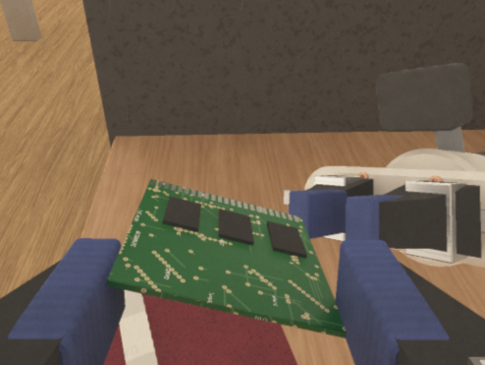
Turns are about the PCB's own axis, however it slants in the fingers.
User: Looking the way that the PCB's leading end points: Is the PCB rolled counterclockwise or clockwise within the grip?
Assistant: Clockwise
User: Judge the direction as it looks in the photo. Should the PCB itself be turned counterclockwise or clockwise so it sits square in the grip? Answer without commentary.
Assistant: Counterclockwise
